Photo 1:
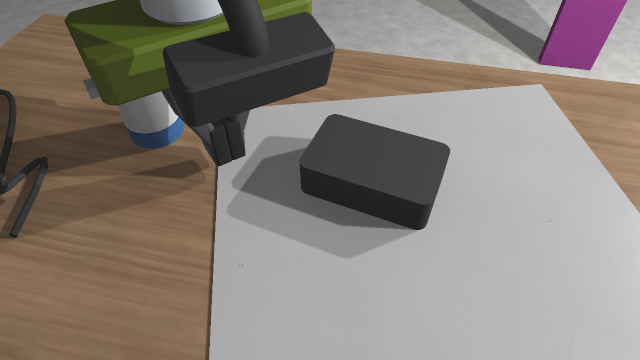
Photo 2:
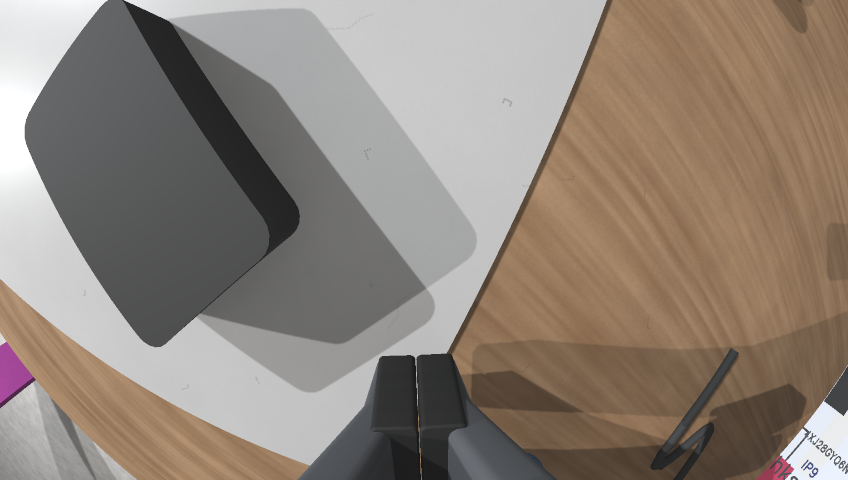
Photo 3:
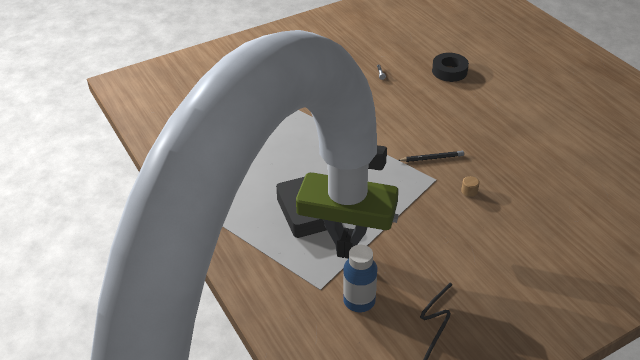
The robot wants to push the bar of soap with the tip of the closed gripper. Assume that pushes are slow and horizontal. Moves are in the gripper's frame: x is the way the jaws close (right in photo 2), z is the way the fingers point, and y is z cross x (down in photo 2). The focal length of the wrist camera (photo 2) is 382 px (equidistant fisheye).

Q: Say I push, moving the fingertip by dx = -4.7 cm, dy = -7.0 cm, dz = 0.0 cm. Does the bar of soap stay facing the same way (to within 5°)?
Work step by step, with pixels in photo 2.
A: The push goes from (417, 390) to (225, 150).
In photo 2, it goes mostly up.
The center of mass is at (142, 168).
The push's line passes right of the center of mass.
Pushing up, right of the center of mass, turns it counterclockwise.
Answer: No
